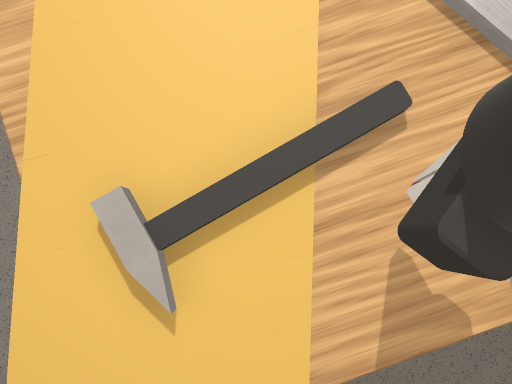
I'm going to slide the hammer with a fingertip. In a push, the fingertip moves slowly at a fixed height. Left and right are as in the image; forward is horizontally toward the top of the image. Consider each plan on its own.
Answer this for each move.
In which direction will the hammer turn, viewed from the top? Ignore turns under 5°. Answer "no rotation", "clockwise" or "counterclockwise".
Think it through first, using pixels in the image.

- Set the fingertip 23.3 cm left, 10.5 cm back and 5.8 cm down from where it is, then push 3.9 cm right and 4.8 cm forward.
Center of mass: (154, 231)
Path: (116, 323) to (164, 265)
Looking along the push, its line passes 2.3 cm right of the center of mass.
Pushing on the right turns it counterclockwise.
Answer: counterclockwise

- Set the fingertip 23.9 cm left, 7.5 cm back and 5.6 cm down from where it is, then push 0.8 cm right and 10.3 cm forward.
Center of mass: (154, 231)
Path: (109, 285) to (121, 162)
Looking along the push, its line passes 3.4 cm left of the center of mass.
Pushing on the left turns it clockwise.
Answer: clockwise

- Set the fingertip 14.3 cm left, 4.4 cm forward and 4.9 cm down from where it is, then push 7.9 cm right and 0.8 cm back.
Center of mass: (154, 231)
Path: (224, 142) to (319, 152)
Looking along the push, its line passes 8.0 cm left of the center of mass.
Pushing on the left turns it clockwise.
Answer: clockwise

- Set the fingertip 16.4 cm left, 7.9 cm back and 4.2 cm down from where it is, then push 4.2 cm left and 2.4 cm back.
Center of mass: (154, 231)
Path: (198, 293) to (145, 324)
Looking along the push, its line passes 6.2 cm left of the center of mass.
Pushing on the left turns it clockwise.
Answer: clockwise

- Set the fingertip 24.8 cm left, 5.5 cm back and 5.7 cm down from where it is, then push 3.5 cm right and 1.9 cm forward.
Center of mass: (154, 231)
Path: (99, 262) to (141, 239)
The line of the push goes through the center of mass.
That leaves almost no lever to turn it.
Answer: no rotation

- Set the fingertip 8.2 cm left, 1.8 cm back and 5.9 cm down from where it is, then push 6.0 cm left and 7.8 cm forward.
Center of mass: (154, 231)
Path: (298, 217) to (227, 126)
Looking along the push, its line passes 10.2 cm right of the center of mass.
Pushing on the right turns it counterclockwise.
Answer: counterclockwise

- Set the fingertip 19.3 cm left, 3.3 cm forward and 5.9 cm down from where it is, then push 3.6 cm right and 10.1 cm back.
Center of mass: (154, 231)
Path: (167, 157) to (208, 276)
Looking along the push, its line passes 2.9 cm left of the center of mass.
Pushing on the left turns it clockwise.
Answer: clockwise

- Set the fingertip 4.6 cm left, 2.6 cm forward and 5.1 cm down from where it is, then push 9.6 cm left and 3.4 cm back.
Center of mass: (154, 231)
Path: (341, 164) to (225, 205)
Looking along the push, its line passes 0.1 cm right of the center of mass.
The fingertip meets that side 80° from head-on, so it slides along it, and the force ends up right of the center of mass.
That turns it counterclockwise.
Answer: counterclockwise
